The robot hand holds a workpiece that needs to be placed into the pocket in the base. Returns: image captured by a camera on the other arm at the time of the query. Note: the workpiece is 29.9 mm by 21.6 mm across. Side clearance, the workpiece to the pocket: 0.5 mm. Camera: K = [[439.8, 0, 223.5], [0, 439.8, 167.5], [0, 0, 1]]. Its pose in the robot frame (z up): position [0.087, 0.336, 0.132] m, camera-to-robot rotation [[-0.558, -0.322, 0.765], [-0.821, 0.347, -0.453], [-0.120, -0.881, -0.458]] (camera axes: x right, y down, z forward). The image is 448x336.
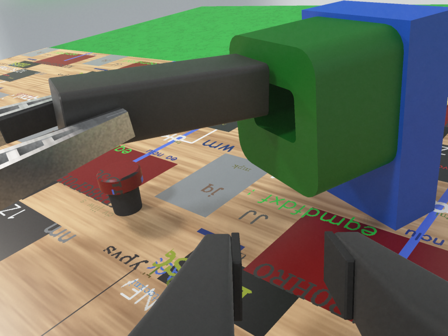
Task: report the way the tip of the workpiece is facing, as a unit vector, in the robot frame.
[-0.13, -0.99, -0.10]
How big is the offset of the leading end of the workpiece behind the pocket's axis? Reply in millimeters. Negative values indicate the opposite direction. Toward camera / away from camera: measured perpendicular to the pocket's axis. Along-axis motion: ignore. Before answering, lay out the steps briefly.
Tip at (251, 83), pocket at (272, 109)
Gap along the axis ≈ 3.1 mm
Pushed straight in, it lands at (257, 81)
Its miss has a component of 6.8 px away from the viewer
Scale that way ≈ 1.21 px/mm
Offset = 6.8 / 1.21 = 5.6 mm
Answer: 5.6
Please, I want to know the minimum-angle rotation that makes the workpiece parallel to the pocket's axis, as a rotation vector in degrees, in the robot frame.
[-5, 0, 3]
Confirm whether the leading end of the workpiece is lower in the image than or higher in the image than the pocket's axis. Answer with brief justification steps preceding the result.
Tip at (251, 83), pocket at (272, 109)
Gap along the axis ≈ 3.1 mm
Pushed straight in, it lands at (257, 81)
Its miss has a component of 31.2 px toward the top of the picture
Scale that way ≈ 2.36 px/mm
Offset = 31.2 / 2.36 = 13.2 mm
Answer: higher
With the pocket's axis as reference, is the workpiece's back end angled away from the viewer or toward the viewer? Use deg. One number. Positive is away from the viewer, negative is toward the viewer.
0
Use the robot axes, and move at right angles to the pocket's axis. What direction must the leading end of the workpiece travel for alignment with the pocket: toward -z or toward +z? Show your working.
Move toward the bottom of the picture ≈ 13.3 mm, along [-0.37, 0.03, -0.93]
Move away from the viewer ≈ -5.6 mm, along [0.93, -0.07, -0.37]
z: 13.3 × -0.93 + -5.6 × -0.37 = -10.3 mm
Answer: -z
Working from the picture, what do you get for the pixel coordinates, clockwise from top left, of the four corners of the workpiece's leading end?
(234, 53), (269, 64), (268, 115), (235, 98)
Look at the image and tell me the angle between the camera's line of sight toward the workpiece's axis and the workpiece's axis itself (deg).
61°
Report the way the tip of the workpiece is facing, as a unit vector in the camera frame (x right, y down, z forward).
[0.89, -0.22, 0.40]
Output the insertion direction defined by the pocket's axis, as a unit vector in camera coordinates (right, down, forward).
[0.86, -0.32, 0.39]
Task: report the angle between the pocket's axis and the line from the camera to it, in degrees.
59°
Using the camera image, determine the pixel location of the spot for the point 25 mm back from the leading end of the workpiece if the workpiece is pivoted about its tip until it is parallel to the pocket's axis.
(199, 98)
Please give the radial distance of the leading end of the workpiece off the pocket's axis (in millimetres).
14.4 mm
